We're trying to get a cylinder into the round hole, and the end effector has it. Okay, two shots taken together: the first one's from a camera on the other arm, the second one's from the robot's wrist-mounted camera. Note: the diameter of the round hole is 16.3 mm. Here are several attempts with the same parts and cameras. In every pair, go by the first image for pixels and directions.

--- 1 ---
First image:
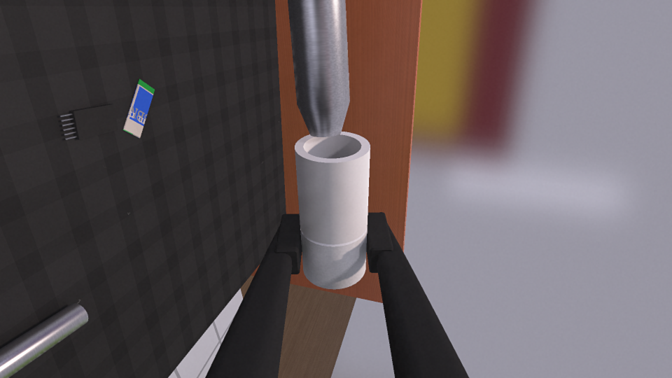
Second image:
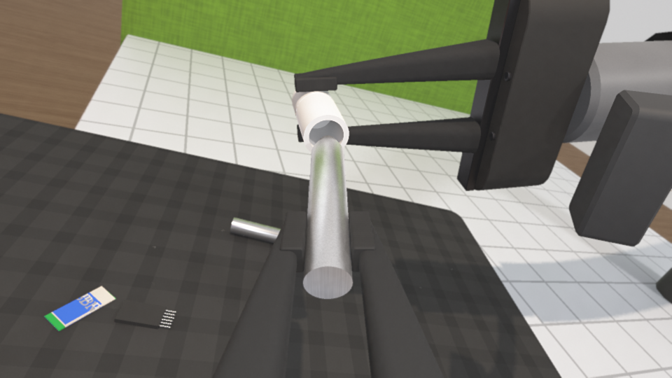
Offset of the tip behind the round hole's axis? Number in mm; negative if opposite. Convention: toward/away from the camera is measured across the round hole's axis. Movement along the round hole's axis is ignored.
0
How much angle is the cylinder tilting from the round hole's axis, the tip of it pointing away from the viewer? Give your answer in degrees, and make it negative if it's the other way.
-11
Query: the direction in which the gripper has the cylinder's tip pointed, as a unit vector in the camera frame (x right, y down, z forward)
[0.06, 0.94, 0.33]
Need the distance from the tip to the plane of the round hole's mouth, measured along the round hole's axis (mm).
4

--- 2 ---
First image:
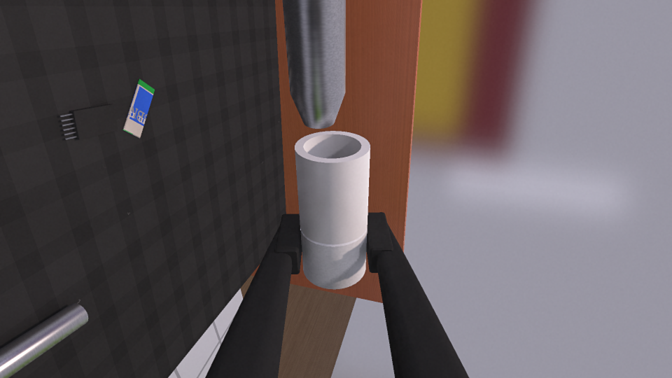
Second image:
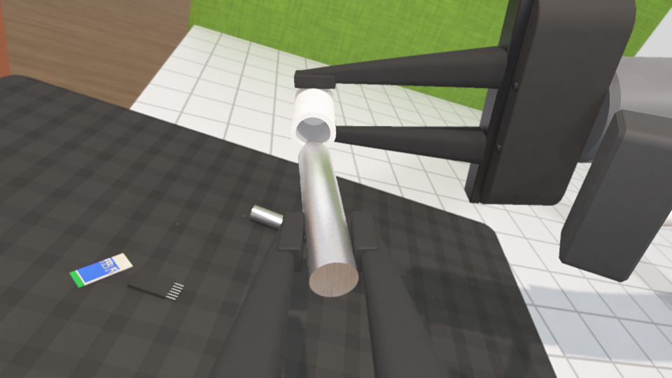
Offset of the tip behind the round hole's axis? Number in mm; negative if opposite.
0
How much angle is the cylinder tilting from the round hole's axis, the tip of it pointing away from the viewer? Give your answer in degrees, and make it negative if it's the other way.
5
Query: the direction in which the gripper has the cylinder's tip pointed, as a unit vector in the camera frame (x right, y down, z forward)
[0.01, 0.81, 0.58]
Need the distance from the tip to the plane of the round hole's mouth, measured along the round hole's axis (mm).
7

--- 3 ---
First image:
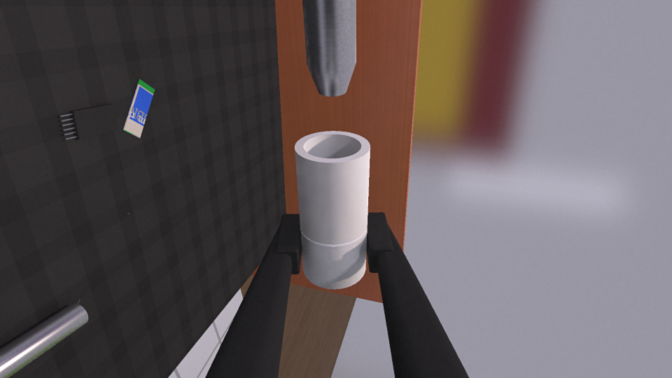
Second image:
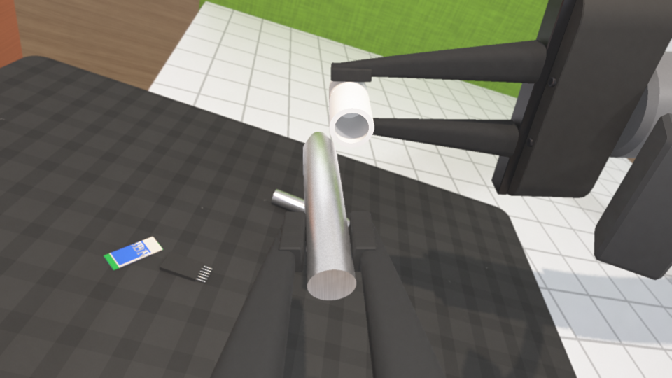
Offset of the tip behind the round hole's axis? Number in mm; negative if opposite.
16
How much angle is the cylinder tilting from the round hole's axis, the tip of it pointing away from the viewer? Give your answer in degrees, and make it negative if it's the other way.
4
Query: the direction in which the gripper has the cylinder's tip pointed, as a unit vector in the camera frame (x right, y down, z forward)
[0.02, 0.83, 0.56]
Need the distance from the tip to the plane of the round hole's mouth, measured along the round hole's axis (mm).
11
